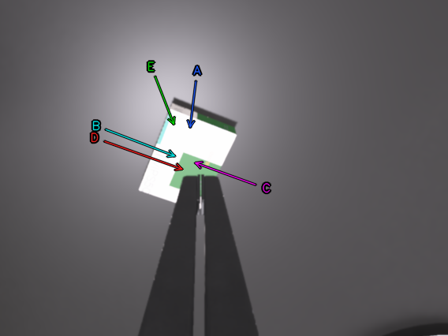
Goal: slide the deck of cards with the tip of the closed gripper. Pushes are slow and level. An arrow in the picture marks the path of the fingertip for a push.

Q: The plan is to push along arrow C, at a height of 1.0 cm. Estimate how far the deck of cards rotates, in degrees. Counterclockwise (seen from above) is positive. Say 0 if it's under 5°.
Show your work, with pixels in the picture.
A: The push goes from (255, 184) to (195, 162).
In the picture, it goes mostly left.
The center of mass is at (186, 159).
The push's line passes through the center of mass.
Pushing left, through the center of mass, slides it with almost no turn.
Answer: 0
